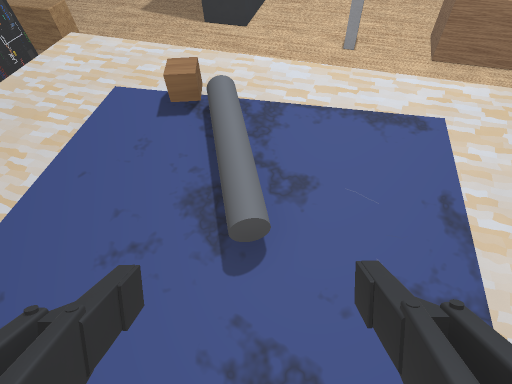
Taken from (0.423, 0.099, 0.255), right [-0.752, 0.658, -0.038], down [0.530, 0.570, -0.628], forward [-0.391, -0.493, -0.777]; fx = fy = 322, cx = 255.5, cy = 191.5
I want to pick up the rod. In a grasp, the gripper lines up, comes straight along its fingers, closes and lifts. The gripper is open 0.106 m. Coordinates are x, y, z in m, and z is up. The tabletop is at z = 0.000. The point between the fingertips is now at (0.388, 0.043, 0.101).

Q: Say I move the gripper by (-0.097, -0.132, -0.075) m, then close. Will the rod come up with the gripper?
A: Yes.
